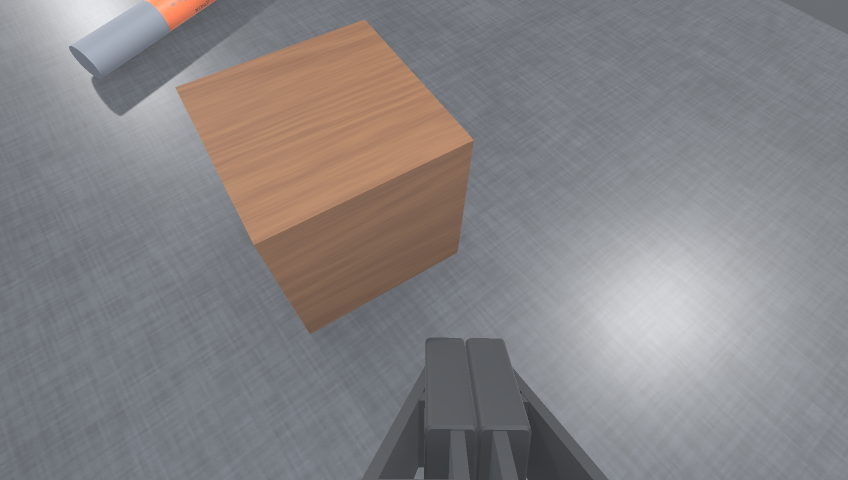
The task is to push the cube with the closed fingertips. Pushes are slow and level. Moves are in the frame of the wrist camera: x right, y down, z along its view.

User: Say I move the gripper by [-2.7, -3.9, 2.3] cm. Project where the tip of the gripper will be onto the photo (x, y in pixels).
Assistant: [365, 214]

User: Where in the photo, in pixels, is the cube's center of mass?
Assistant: [336, 181]

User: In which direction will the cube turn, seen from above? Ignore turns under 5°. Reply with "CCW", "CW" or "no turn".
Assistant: no turn

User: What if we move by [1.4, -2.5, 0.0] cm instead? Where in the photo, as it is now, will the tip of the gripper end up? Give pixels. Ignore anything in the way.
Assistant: [522, 268]
